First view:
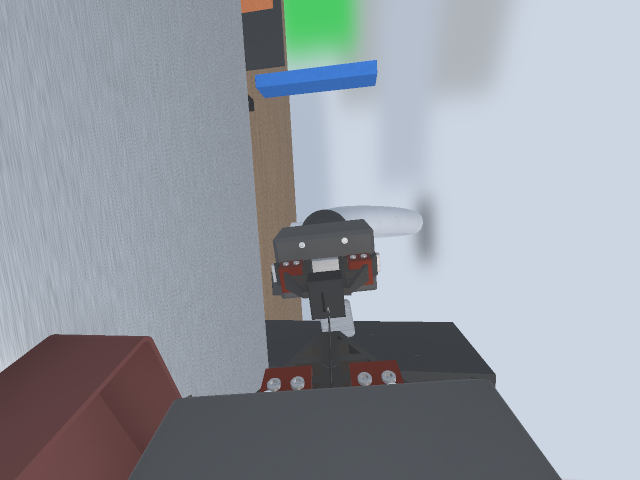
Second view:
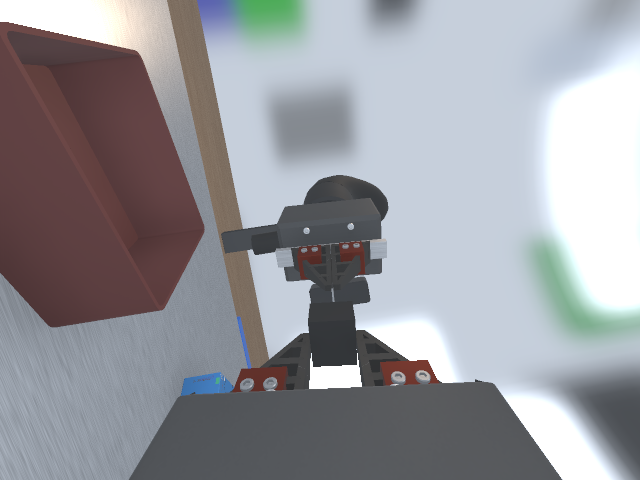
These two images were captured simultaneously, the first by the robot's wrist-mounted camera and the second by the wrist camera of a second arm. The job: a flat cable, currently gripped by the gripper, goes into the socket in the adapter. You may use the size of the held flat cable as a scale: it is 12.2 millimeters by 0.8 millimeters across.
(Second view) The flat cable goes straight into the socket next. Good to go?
No. Swing the flat cable's back end 3° towards the camera, pivoting on its tip. Move the flat cable 3.2 mm left. Then push it straight in.
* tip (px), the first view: (329,317)
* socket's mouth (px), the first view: (323,302)
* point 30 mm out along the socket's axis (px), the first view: (323,331)
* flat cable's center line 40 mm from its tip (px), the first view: (331,367)
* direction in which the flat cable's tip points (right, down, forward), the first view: [0.02, -0.19, 0.98]
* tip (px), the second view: (333,301)
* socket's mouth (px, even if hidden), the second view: (328,320)
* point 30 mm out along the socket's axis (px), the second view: (327,291)
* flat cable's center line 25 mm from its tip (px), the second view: (332,282)
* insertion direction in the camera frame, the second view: [-0.02, 0.32, -0.95]
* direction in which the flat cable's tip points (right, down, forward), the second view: [-0.03, 0.28, -0.96]
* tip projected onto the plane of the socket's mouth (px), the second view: (334,320)
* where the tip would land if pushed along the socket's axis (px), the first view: (328,301)
